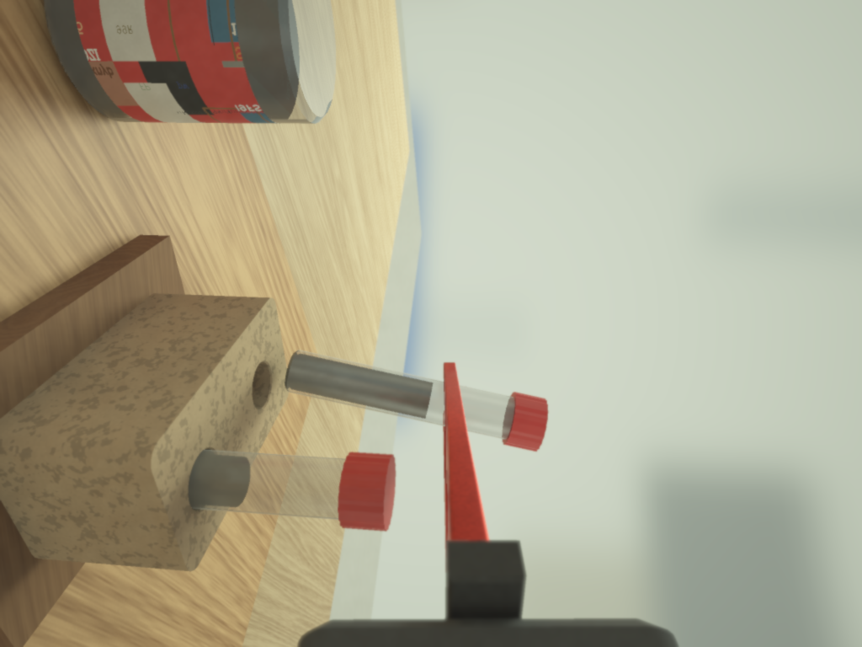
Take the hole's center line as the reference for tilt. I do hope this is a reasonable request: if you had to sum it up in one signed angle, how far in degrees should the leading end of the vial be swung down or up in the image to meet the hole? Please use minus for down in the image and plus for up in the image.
-9.4°
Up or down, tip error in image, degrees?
Up 9.4°
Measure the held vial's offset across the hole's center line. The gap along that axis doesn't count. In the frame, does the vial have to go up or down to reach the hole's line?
It has to go down in the frame.
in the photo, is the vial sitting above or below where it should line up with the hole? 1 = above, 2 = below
1
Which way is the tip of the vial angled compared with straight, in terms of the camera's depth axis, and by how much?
Toward the camera, 6.8°
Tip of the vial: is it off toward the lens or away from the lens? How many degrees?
Toward the lens, 6.8°
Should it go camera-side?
Yes.
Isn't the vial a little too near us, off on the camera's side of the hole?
No
